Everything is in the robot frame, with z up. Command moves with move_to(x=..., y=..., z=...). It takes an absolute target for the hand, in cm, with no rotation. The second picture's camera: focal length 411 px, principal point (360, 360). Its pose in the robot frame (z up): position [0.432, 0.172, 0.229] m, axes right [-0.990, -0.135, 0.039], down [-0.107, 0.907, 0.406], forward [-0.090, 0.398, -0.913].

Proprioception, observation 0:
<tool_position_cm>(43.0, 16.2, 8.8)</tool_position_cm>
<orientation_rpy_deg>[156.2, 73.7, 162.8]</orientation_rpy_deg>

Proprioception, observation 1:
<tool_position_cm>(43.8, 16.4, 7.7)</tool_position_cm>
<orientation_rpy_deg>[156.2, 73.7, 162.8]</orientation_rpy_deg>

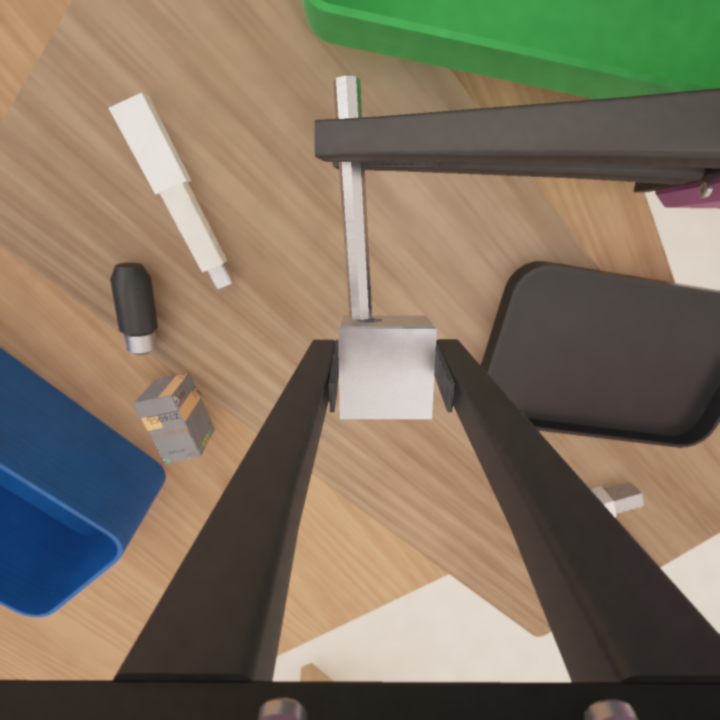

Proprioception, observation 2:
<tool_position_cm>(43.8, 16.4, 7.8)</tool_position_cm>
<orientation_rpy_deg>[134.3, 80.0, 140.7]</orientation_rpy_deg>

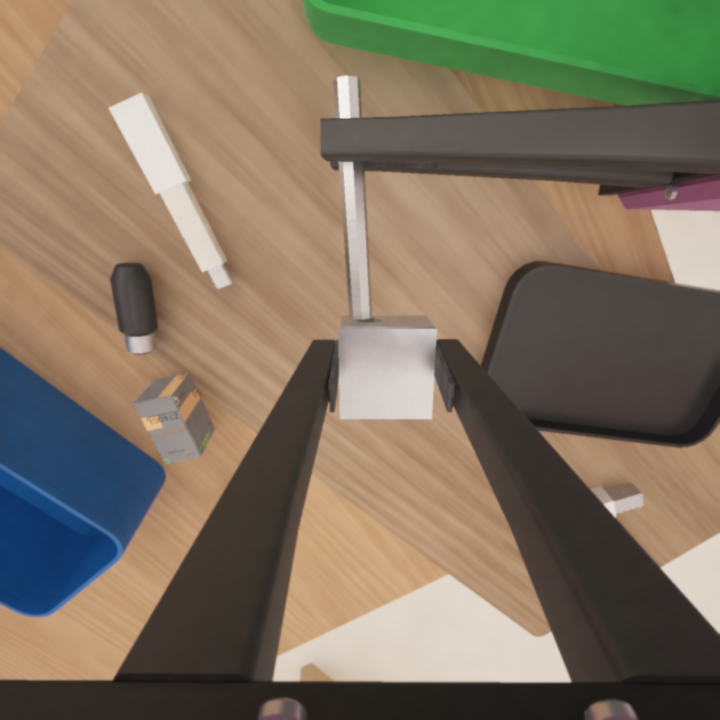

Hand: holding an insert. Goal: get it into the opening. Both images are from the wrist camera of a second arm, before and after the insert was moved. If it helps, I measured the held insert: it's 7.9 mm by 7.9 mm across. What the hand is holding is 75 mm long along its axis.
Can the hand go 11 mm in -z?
move_to(x=43.8, y=16.4, z=6.7)

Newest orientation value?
[134.3, 80.0, 140.7]
